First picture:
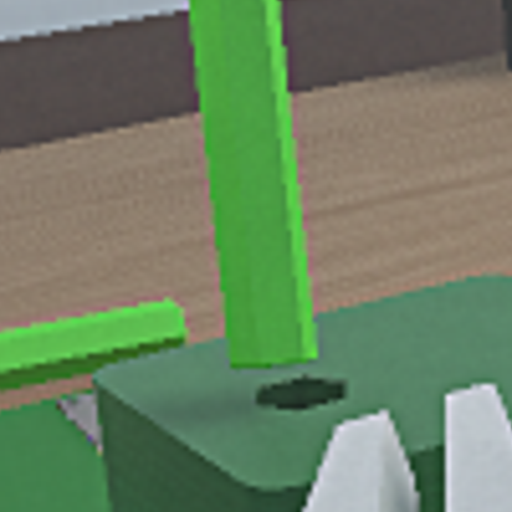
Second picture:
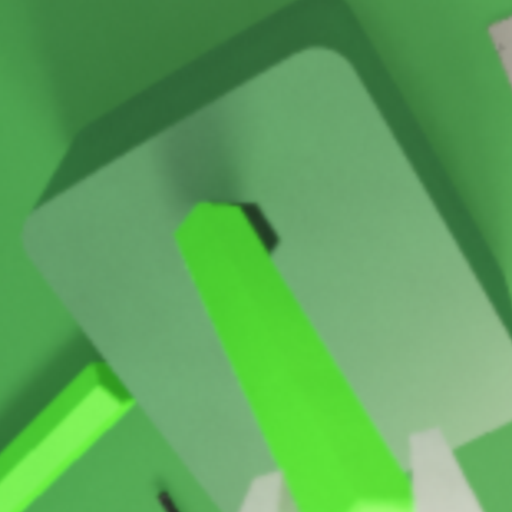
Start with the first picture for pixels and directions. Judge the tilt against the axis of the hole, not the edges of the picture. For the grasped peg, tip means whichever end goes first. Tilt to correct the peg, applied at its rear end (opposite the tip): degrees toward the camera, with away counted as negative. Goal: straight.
16°
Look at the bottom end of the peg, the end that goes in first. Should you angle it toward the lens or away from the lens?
away
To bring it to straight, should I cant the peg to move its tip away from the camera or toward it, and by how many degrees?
Tip away from the camera, 16°
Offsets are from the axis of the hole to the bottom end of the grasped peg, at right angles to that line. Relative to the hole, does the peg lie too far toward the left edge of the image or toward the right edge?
It lies too far toward the left edge.
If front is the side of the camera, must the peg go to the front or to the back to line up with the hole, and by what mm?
To the back, 2.7 mm.
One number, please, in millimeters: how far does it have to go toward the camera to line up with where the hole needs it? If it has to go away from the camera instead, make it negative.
-2.7 mm
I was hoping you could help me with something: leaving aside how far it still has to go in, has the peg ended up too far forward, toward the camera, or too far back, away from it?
forward
